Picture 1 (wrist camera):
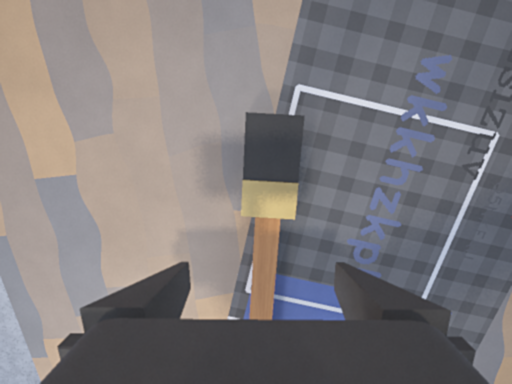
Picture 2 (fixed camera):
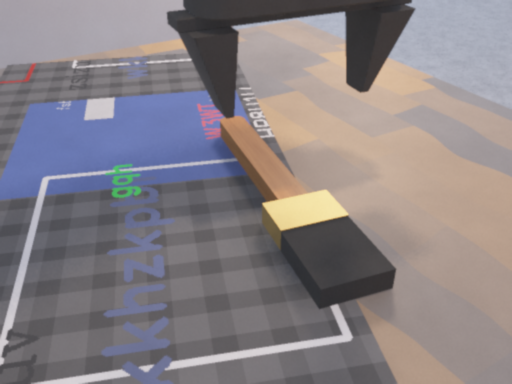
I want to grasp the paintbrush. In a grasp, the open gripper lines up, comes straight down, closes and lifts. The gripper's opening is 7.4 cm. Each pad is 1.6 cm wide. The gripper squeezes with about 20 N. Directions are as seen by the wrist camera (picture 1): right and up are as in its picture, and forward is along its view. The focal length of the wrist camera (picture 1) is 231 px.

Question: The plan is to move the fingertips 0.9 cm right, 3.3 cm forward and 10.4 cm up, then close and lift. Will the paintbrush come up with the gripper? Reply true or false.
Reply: false

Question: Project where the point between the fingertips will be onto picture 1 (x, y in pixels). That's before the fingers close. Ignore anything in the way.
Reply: (273, 99)
